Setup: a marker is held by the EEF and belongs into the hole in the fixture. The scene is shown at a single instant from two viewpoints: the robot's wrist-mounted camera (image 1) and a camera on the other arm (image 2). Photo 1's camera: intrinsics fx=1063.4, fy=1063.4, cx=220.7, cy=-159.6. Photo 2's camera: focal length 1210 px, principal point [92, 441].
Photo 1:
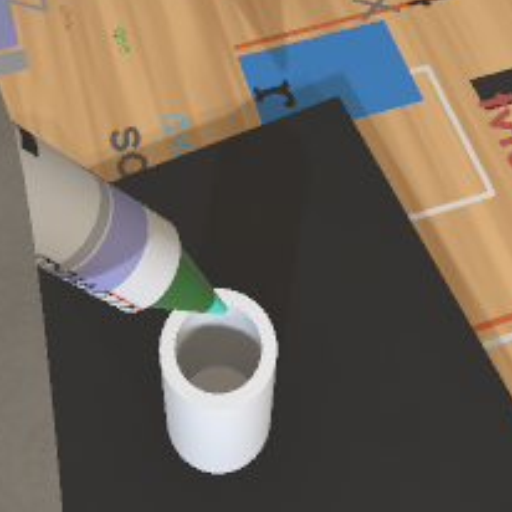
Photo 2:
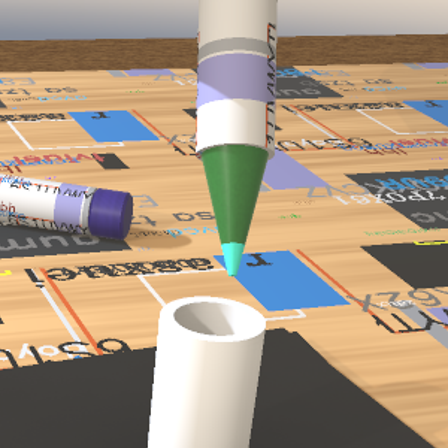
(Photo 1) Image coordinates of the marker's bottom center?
[223, 310]
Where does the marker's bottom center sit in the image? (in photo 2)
[232, 275]
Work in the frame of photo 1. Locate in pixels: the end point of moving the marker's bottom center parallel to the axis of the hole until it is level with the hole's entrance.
[223, 331]
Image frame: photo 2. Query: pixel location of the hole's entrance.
[212, 318]
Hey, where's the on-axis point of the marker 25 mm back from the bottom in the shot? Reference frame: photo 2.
[234, 159]
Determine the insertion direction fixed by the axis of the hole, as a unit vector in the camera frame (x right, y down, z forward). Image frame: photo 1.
[0.00, 0.72, 0.70]
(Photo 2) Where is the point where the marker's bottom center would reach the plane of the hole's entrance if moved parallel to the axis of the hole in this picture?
[226, 321]
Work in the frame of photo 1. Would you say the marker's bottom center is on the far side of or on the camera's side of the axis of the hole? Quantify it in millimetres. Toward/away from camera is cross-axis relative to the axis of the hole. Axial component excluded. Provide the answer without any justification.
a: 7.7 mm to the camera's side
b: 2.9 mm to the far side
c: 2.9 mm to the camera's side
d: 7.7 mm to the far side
b
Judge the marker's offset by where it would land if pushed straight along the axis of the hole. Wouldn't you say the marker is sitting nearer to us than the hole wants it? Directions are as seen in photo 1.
No
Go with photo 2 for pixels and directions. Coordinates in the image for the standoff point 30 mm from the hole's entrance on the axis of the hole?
[228, 185]
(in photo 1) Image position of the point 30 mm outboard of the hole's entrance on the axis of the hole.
[217, 282]
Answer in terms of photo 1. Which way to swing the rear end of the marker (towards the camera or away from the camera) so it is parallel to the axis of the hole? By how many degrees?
1° away
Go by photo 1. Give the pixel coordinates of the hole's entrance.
[218, 347]
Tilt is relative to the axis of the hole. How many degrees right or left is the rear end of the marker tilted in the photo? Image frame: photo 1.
34° left.
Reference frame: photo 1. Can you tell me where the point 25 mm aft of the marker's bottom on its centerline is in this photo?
[145, 264]
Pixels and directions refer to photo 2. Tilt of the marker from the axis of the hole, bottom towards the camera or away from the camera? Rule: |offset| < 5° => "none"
Towards
